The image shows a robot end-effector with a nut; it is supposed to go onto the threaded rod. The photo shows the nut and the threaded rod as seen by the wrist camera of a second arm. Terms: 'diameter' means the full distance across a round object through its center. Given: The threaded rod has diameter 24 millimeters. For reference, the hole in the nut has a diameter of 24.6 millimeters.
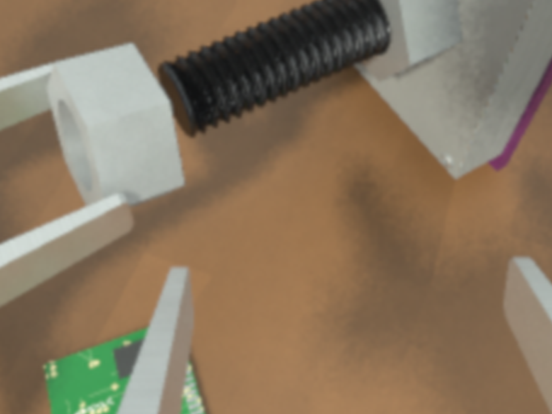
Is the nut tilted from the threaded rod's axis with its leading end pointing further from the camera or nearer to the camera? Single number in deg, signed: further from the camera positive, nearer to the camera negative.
8

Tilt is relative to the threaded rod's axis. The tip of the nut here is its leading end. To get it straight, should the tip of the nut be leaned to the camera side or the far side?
Lean it 8° to the camera side.

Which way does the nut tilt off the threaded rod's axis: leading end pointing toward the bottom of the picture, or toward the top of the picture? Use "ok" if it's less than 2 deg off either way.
down

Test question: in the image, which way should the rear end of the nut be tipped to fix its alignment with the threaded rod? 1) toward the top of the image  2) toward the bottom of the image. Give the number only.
2

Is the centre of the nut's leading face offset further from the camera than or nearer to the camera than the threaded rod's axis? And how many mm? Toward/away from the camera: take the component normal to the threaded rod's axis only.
Hard to tell from this view: probably between 17.0 mm nearer and 1.0 mm nearer. I'd look again from closer, or from another side.

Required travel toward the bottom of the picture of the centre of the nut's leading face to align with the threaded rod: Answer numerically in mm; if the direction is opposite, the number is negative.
-2.5

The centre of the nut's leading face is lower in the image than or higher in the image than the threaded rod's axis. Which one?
lower
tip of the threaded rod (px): (174, 101)
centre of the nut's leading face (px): (149, 122)
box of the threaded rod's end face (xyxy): [157, 66, 191, 137]
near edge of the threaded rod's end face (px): (180, 98)
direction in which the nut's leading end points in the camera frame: [0.85, -0.28, 0.45]
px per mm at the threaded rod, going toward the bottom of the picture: 3.5
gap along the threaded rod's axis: 9.6 mm
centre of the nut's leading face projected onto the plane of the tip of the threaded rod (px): (182, 108)
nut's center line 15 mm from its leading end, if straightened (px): (96, 145)
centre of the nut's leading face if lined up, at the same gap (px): (142, 115)
